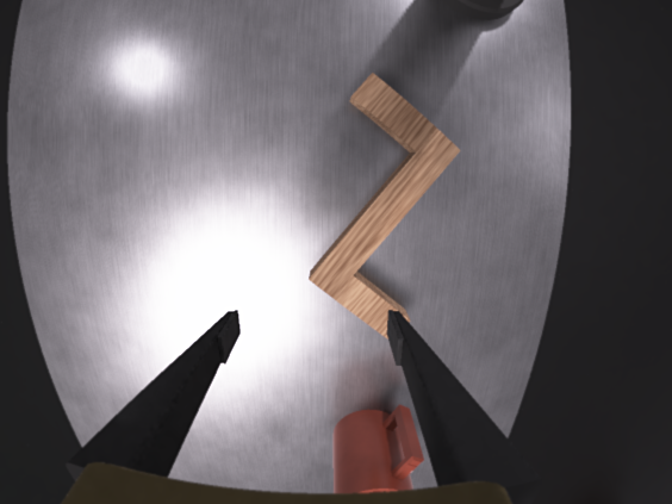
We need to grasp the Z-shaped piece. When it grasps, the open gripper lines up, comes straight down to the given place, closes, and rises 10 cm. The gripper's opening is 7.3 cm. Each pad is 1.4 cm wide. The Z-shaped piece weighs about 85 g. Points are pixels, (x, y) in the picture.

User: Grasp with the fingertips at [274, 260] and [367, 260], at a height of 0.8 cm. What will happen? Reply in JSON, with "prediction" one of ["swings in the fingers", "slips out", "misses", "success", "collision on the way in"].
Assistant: {"prediction": "success"}
